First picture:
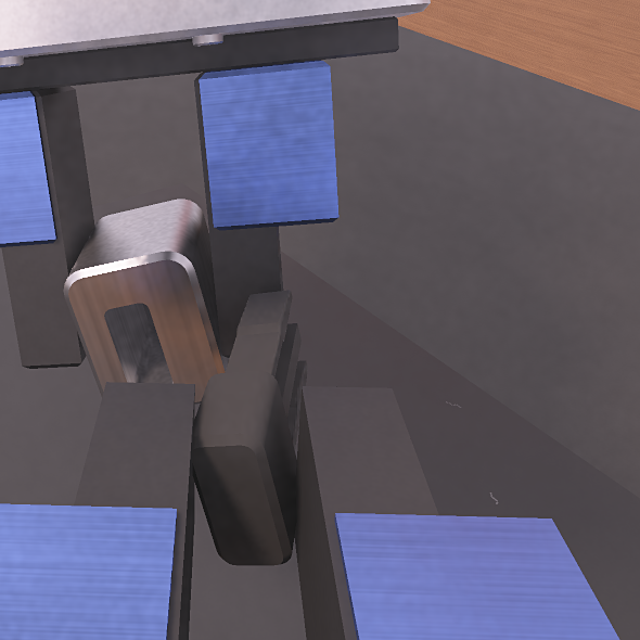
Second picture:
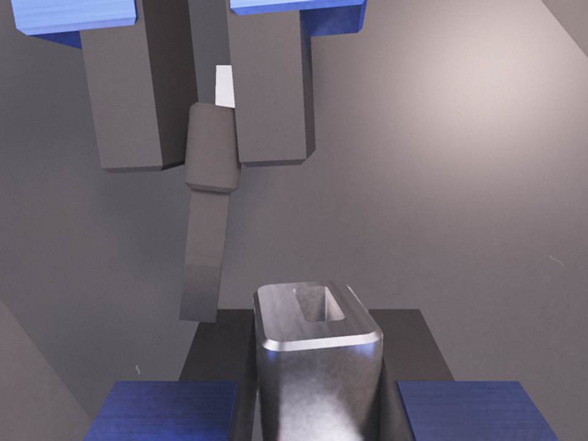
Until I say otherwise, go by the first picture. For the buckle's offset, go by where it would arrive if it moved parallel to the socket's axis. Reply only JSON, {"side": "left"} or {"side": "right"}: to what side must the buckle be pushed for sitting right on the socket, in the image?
{"side": "left"}
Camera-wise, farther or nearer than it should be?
Nearer
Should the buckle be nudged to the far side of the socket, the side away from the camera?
Yes
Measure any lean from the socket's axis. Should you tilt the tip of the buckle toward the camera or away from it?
away
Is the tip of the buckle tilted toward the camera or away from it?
toward
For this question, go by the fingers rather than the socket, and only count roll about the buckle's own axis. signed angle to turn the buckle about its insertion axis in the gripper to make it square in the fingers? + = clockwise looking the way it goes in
+15°
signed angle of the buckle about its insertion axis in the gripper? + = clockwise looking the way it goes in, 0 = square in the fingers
-15°
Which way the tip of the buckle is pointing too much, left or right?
It points too much to the right.
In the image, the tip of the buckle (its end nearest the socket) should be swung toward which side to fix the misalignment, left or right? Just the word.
left
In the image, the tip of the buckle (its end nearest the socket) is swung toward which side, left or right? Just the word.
right
